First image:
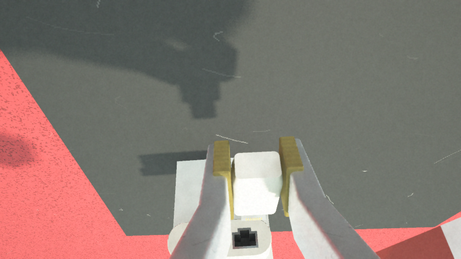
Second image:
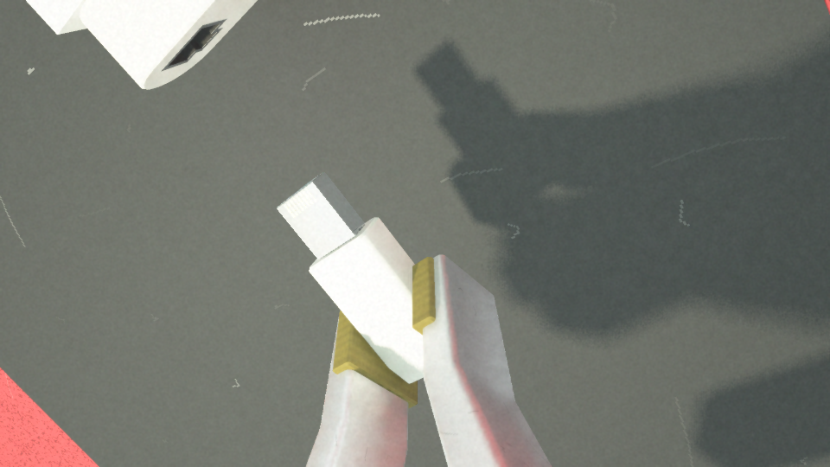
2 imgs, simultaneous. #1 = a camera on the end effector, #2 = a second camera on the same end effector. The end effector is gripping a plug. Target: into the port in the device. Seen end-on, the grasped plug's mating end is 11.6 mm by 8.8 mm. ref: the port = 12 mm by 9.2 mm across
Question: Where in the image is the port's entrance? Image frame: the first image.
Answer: [245, 239]
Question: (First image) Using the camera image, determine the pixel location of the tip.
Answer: [253, 213]
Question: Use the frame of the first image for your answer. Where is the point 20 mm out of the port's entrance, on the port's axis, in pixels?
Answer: [244, 228]
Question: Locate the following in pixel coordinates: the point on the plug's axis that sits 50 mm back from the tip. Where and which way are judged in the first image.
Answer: [257, 166]
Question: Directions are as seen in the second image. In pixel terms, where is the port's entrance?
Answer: [193, 44]
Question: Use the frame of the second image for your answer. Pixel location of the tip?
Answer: [300, 189]
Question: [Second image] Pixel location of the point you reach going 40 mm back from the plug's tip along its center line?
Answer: [408, 325]
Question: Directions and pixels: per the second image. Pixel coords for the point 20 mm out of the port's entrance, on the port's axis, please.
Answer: [261, 123]
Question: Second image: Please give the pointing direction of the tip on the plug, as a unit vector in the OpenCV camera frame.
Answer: [-0.59, -0.78, -0.20]
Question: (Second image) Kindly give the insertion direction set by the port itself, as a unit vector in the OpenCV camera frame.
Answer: [-0.62, -0.75, -0.22]
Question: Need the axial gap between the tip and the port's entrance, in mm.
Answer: 35.6 mm
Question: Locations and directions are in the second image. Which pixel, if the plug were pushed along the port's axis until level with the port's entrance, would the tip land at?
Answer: [185, 57]
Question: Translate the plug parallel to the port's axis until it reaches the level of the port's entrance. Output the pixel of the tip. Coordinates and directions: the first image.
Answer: [252, 236]
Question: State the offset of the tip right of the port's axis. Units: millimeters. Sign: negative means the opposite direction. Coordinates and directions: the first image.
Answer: 4.5
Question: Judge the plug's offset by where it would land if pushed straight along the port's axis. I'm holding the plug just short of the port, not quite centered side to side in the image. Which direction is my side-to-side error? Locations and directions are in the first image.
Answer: Rightward.
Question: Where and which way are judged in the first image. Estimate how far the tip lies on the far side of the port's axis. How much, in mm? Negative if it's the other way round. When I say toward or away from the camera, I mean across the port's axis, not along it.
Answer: 1.9
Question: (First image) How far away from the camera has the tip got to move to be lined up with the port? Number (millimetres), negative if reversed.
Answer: -1.9
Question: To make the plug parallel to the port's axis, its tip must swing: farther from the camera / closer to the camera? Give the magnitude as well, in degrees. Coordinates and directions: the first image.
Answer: Closer, 2°
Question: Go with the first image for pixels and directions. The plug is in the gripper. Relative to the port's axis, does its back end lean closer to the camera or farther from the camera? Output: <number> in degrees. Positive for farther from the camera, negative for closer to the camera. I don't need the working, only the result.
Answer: -2
